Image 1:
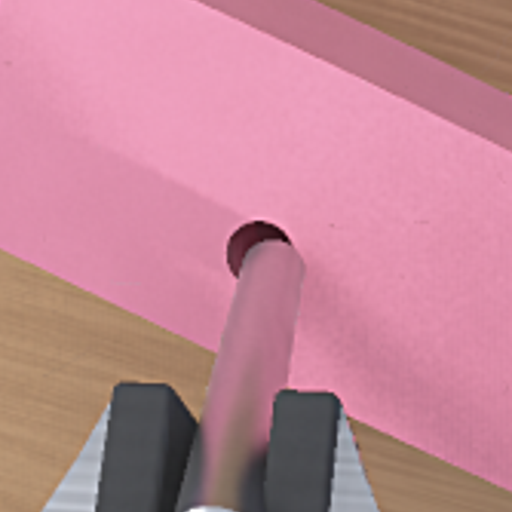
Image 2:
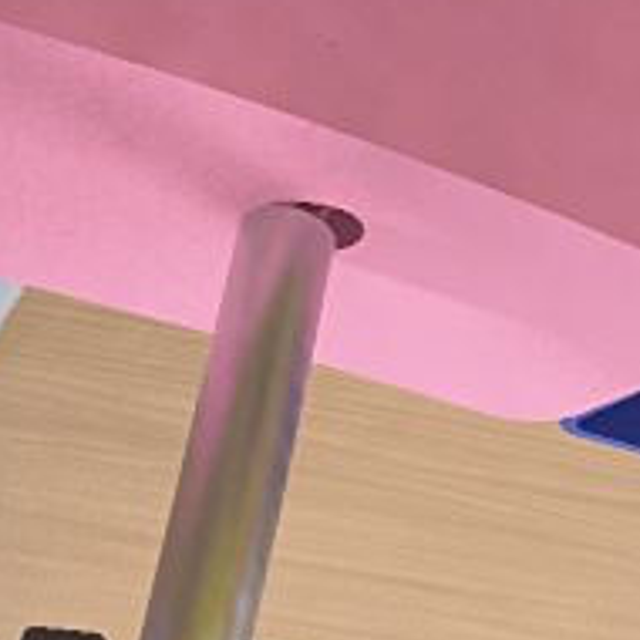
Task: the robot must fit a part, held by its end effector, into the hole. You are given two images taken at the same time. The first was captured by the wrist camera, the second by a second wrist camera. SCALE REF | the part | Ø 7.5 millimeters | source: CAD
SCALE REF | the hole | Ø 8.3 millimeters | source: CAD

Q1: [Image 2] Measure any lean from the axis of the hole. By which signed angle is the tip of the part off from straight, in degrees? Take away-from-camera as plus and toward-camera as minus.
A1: +6.4°

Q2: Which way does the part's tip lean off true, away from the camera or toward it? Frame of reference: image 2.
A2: Away

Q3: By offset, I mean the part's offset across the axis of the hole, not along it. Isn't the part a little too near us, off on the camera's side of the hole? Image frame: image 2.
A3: Yes

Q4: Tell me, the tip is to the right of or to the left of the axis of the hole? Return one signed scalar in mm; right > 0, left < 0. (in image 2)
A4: -1.7

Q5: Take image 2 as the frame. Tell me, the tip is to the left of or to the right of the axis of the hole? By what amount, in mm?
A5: Left, 1.7 mm
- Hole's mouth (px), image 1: (260, 255)
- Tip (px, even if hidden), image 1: (274, 267)
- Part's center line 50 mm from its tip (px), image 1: (225, 496)
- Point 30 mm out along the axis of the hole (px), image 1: (191, 339)
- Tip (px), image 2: (288, 225)
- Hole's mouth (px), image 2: (310, 228)
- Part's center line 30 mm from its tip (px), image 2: (207, 592)
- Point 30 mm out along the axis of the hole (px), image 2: (283, 610)
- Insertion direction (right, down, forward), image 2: [0.11, -0.97, 0.20]
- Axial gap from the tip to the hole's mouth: 0.6 mm
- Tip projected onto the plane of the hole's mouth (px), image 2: (289, 218)
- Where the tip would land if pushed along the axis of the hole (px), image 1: (275, 266)

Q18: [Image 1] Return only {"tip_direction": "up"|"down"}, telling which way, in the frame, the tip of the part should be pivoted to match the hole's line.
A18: {"tip_direction": "down"}

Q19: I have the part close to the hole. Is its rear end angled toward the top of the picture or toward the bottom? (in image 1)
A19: Bottom

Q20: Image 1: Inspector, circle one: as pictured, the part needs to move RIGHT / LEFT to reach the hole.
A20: Left

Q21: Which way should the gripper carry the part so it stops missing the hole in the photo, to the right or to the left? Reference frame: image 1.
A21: It should carry it to the left.
